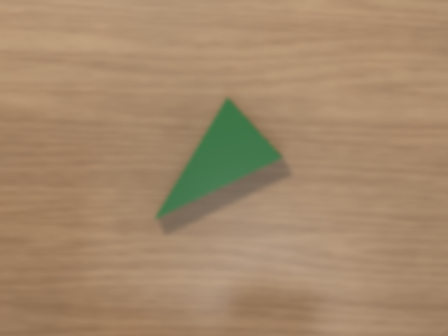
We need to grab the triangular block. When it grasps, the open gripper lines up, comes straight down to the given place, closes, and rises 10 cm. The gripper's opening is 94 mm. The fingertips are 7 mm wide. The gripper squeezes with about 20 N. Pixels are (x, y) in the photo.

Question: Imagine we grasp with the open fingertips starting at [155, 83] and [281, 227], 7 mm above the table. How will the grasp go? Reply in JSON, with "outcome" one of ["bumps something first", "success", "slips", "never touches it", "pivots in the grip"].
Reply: {"outcome": "success"}
